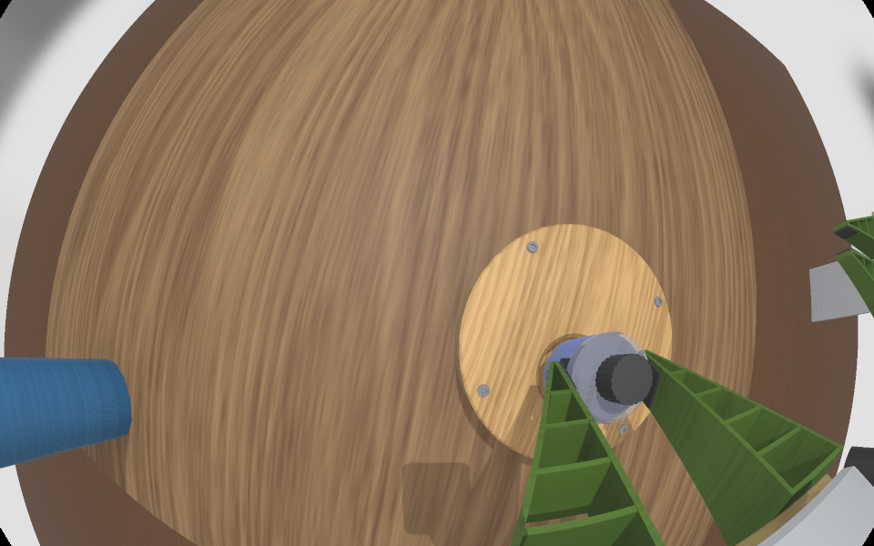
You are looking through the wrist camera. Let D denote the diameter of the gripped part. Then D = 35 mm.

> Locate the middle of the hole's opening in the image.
[573, 373]

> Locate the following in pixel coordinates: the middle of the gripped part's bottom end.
[575, 374]

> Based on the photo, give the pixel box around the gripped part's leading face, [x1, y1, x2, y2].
[545, 343, 602, 406]

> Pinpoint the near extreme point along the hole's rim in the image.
[541, 365]

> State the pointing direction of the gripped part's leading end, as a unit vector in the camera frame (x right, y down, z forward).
[0.04, 0.26, 0.96]

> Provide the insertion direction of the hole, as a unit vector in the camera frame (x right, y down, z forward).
[-0.02, 0.20, 0.98]

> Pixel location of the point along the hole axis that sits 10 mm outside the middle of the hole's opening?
[582, 375]

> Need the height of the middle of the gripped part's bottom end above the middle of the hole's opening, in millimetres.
4 mm

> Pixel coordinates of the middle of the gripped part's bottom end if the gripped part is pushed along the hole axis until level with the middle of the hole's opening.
[571, 373]

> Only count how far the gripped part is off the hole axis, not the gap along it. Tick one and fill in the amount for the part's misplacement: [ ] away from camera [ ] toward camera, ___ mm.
Toward camera, 1 mm

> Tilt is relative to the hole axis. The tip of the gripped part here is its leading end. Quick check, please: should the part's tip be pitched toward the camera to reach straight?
Yes

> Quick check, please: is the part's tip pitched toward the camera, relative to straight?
No

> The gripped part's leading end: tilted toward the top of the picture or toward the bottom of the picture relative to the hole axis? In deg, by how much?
Down, 3 deg

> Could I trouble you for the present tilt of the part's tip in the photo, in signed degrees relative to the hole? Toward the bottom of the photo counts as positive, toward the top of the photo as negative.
+3°
